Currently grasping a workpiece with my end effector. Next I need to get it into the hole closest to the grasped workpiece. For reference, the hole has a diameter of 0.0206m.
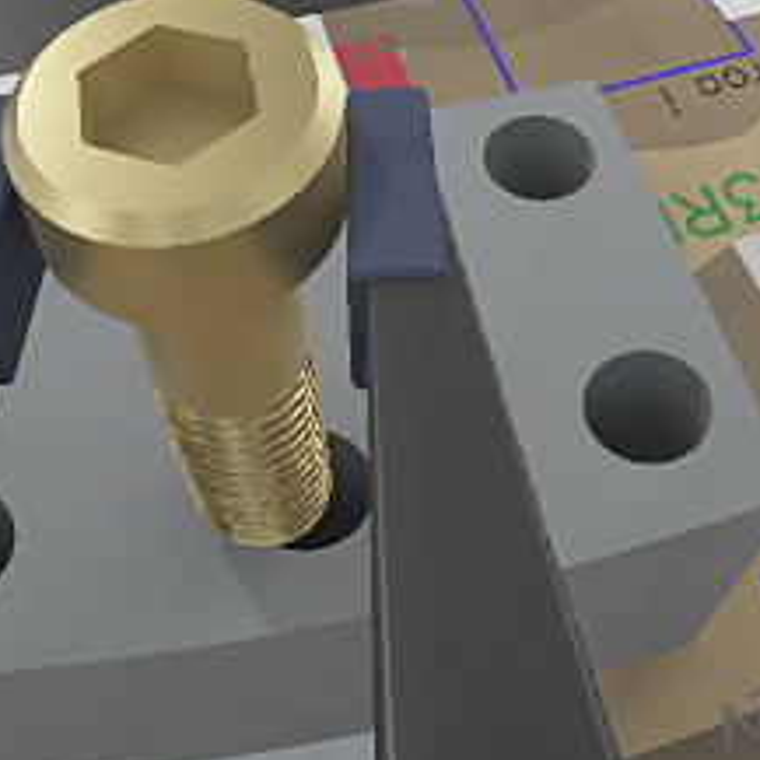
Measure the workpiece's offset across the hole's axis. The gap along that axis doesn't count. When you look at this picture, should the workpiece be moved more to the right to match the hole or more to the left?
right

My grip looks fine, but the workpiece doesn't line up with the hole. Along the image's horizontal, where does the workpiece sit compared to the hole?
To the left of it.

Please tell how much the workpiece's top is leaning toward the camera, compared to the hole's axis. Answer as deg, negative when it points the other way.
0

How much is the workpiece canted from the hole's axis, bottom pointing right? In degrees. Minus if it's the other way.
1

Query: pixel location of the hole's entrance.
[304, 487]

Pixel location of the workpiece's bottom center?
[263, 487]

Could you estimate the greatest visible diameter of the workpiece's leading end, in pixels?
126

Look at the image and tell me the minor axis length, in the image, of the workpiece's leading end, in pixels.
110

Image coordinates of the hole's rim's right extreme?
[373, 475]

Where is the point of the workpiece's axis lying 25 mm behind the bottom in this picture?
[242, 408]

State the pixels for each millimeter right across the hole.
6.8

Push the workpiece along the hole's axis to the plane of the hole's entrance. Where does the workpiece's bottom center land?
[266, 498]
